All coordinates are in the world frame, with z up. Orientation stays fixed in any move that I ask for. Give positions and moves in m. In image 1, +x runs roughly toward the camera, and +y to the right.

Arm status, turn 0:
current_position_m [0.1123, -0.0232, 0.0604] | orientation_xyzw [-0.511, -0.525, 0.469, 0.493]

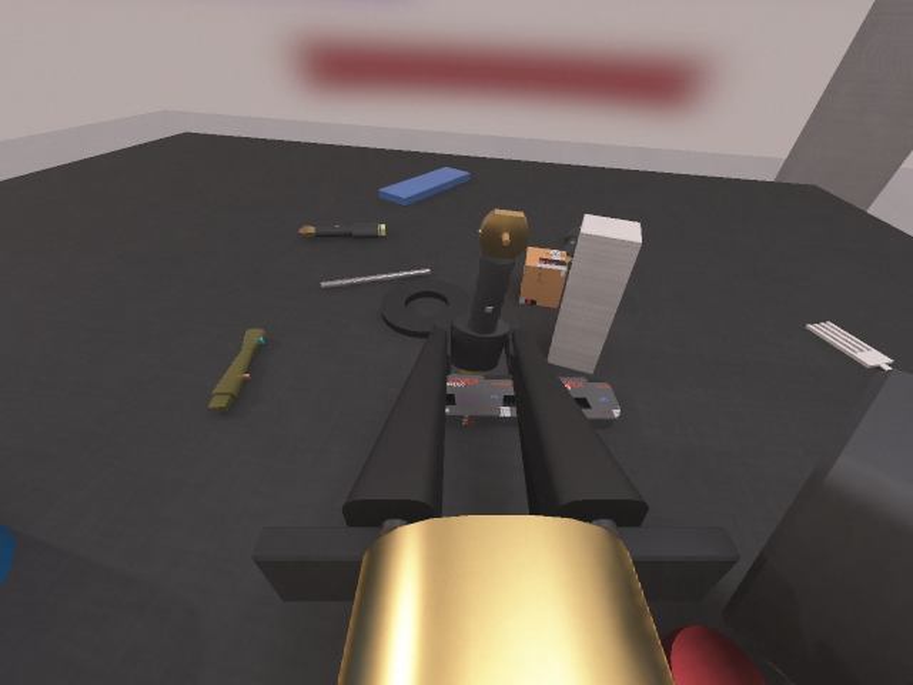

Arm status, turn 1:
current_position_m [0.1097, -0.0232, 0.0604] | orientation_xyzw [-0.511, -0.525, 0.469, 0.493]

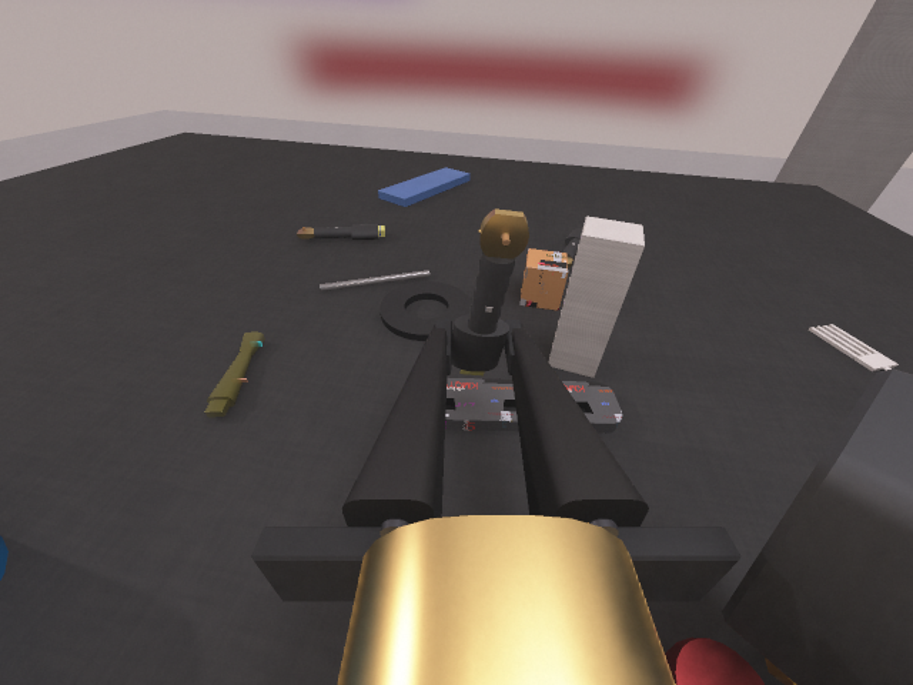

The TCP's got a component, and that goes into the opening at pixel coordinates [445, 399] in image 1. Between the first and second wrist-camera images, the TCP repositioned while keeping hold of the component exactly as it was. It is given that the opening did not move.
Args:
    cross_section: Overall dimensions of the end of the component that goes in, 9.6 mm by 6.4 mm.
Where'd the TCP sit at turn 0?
[0.1123, -0.0232, 0.0604]
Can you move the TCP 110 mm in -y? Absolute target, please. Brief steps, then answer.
Now at [0.1097, -0.0232, 0.0604]
Move by [0.0000, -0.1100, 0.0000]
x: 0.1097 + 0.0000 = 0.1097
y: -0.0232 - 0.1100 = -0.1332
z: 0.0604 + 0.0000 = 0.0604
=> [0.1097, -0.1332, 0.0604]
